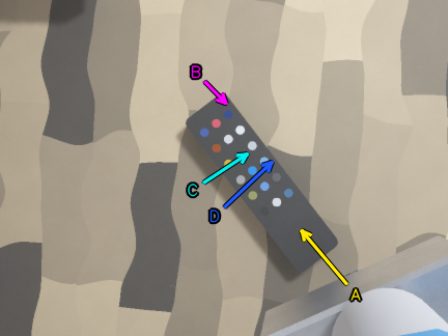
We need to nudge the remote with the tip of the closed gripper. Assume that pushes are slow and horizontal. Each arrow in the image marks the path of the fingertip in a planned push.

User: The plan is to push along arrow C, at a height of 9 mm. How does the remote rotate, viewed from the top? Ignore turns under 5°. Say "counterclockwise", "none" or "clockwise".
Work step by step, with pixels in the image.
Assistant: The push goes from [204, 182] to [246, 154].
In the image, it goes mostly right.
The center of mass is at [262, 182].
The push's line passes above the center of mass.
Pushing right, above the center of mass, turns it clockwise.
Answer: clockwise
